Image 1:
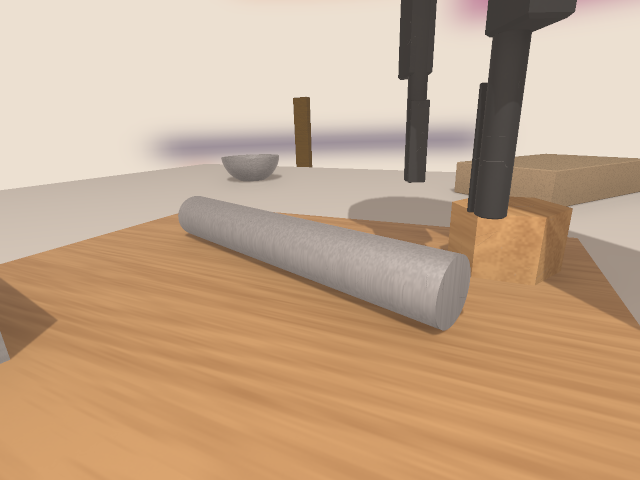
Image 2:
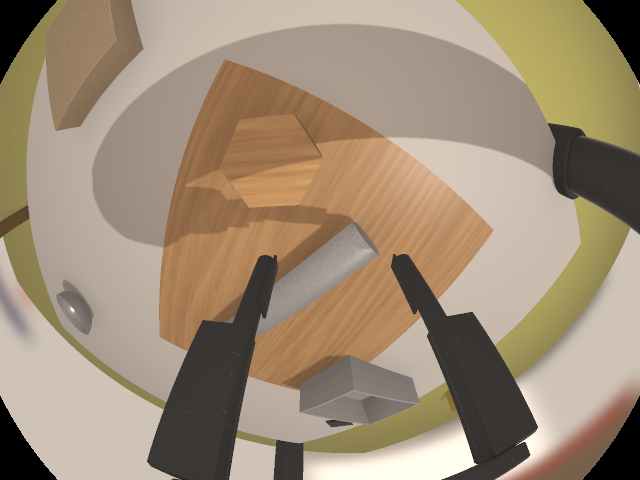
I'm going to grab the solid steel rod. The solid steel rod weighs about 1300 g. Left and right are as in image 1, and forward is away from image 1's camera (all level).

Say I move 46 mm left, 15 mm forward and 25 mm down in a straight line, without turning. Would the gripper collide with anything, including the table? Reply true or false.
false
